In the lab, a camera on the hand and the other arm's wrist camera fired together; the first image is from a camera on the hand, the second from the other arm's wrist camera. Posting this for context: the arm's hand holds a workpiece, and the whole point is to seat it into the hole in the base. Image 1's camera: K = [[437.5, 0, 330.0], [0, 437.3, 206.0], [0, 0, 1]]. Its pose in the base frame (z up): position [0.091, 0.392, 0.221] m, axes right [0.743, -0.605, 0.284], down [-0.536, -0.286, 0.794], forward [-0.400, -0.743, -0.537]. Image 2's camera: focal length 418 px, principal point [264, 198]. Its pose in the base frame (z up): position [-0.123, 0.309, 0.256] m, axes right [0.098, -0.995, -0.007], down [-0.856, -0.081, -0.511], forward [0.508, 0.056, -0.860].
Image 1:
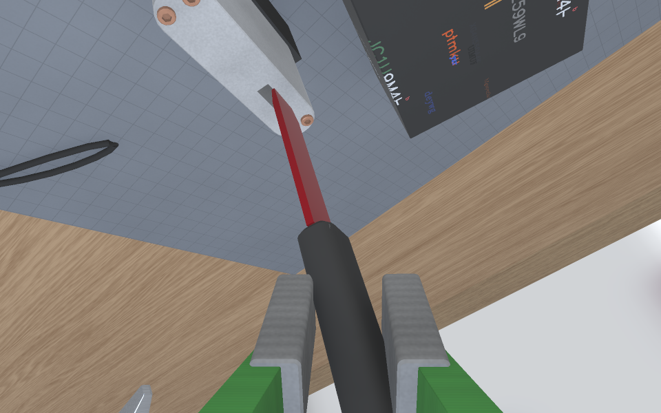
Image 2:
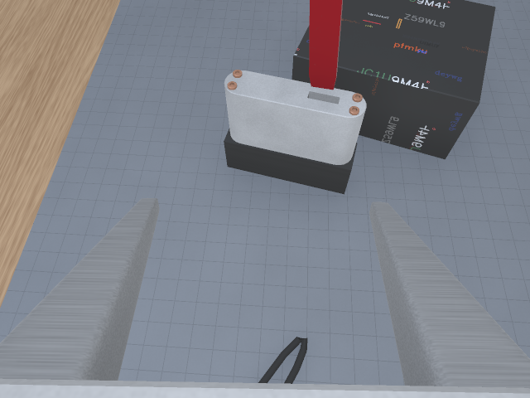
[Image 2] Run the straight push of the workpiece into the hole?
Not yet. Swing the workpiece's back end 4.5 deg right, pivoting on its leading end. Shift the workpiece 1 mm right and 3 mm to the near side. Then slide it straight in.
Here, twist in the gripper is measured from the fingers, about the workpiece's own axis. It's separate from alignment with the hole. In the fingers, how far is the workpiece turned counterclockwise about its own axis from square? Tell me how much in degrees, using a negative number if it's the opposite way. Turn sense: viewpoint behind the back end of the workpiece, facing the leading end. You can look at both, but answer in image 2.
26.4
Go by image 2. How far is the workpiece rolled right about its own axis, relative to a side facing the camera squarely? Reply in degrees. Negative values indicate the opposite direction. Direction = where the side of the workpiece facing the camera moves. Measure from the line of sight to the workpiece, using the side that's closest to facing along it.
-11.4
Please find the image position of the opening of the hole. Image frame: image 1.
[275, 100]
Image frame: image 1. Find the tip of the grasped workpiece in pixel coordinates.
[281, 99]
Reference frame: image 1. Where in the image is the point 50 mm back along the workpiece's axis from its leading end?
[313, 204]
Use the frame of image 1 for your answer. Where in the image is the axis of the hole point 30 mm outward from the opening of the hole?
[294, 160]
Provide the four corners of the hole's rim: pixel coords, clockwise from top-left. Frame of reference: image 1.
[257, 91], [268, 83], [292, 109], [281, 116]
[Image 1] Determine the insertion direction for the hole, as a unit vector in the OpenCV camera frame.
[-0.28, -0.79, 0.54]
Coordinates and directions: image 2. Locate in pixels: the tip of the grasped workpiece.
[322, 87]
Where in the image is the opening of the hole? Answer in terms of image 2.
[323, 97]
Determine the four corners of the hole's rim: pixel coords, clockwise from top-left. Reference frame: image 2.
[309, 91], [340, 97], [338, 104], [307, 97]
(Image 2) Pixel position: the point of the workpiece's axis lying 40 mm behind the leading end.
[325, 16]
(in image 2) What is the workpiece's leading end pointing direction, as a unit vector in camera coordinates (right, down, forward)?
[0.08, 0.53, 0.84]
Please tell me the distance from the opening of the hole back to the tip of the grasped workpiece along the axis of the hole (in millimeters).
3 mm
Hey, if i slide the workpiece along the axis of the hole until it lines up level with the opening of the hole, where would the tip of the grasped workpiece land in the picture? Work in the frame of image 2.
[321, 92]
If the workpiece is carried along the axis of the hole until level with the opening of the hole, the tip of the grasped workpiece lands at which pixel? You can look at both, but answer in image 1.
[279, 93]
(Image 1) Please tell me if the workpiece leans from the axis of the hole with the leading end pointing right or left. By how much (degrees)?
right, 1.3 deg
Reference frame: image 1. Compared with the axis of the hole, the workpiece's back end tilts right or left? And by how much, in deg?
left, 1.3 deg
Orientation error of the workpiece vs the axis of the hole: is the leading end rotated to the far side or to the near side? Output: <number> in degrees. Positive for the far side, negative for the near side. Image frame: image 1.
4.4
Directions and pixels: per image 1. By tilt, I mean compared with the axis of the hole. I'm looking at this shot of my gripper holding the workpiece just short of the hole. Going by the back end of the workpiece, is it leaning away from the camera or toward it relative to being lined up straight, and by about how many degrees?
Toward the camera, 4.4°
